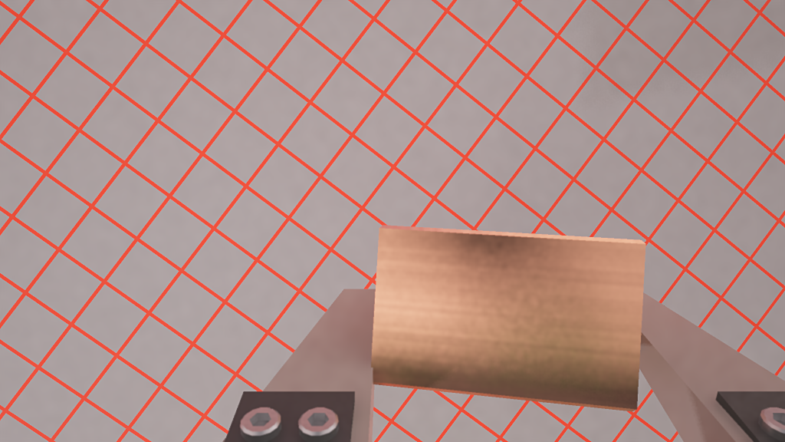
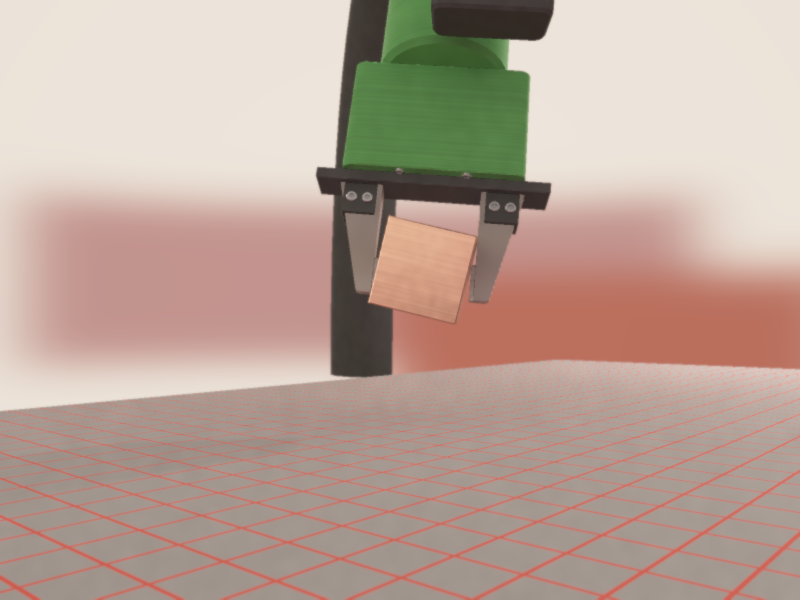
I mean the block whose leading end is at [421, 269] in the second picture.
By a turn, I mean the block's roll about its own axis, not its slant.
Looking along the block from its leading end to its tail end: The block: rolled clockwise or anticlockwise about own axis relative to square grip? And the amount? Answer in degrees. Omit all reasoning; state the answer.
9 degrees clockwise
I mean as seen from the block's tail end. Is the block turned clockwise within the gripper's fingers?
No
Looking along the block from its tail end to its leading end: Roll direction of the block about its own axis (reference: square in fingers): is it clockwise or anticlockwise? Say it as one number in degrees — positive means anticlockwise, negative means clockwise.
+9
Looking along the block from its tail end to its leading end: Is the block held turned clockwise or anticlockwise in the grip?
Anticlockwise
